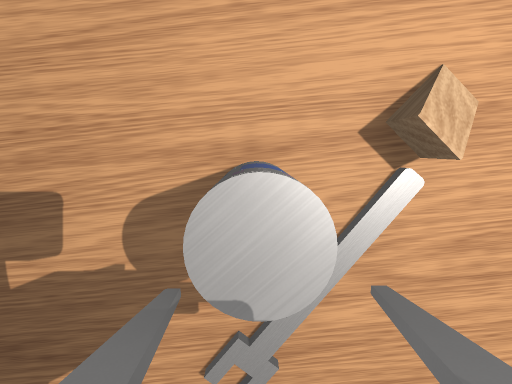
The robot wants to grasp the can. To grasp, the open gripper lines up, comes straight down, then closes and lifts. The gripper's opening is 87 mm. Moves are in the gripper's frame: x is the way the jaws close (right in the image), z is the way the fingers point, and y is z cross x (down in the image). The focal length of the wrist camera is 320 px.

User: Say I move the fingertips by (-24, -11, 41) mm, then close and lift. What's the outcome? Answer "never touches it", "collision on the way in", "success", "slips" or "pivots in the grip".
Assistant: collision on the way in
